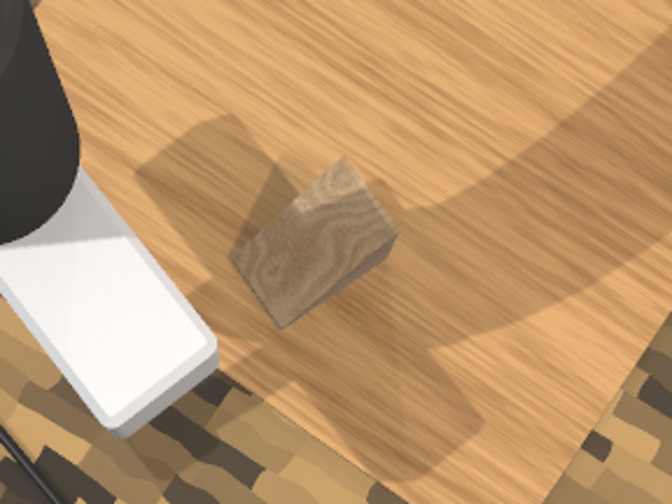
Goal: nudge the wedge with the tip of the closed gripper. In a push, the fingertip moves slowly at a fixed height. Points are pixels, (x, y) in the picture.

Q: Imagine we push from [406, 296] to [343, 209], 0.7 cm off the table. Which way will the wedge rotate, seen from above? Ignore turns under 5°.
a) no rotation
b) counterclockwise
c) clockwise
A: b
